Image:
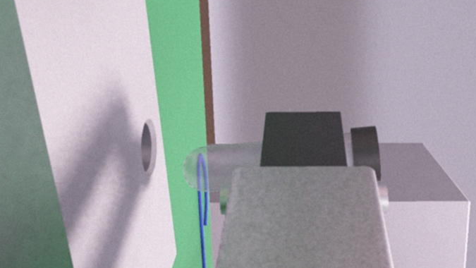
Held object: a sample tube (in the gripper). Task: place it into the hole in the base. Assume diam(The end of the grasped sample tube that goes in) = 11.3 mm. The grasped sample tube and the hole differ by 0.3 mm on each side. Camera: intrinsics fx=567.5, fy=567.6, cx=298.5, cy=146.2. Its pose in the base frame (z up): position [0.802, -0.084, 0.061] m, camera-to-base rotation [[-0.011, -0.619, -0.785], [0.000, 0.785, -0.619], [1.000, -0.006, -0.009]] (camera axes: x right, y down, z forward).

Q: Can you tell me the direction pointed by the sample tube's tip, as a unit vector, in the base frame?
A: [-0.10, 0.03, -0.99]
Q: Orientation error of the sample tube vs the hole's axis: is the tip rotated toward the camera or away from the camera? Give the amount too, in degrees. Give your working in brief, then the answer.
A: If it were straight, the sample tube would be seen about 78° from end-on
It's seen about 75° from end-on
Its tail end leans 78 - 75 = 3° toward the camera, so its tip points away from the camera
So: Away, 3°
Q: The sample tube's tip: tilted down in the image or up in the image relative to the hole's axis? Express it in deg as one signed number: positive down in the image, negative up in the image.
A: 5
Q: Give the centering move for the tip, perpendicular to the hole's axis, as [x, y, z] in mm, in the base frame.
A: [6.3, -2.6, 0.0]
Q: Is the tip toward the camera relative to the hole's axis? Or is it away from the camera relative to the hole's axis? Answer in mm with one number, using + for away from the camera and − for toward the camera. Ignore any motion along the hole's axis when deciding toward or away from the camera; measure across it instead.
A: 3.5
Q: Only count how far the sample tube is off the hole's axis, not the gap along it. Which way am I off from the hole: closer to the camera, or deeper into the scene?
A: Deeper into the scene.
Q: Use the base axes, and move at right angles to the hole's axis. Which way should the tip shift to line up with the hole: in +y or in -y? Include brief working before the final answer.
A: Move down in the image ≈ -5.9 mm, along [-0.60, 0.80, 0.00]
Move away from the camera ≈ -3.5 mm, along [-0.80, -0.60, 0.00]
y: -5.9 × 0.8 + -3.5 × -0.6 = -2.6 mm
So: -y
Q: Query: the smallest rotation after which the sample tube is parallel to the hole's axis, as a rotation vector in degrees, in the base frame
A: [-2, -6, 0]
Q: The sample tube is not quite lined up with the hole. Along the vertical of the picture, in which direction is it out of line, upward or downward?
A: Downward
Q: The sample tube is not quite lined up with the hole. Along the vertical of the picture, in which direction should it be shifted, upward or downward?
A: Upward
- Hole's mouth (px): (149, 147)
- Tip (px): (184, 171)
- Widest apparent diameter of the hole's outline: 49 px
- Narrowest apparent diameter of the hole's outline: 13 px
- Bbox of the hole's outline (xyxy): [142, 122, 155, 171]
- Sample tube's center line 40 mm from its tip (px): (344, 156)
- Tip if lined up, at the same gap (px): (181, 147)
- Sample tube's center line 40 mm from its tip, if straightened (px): (345, 170)
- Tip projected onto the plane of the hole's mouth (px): (153, 171)
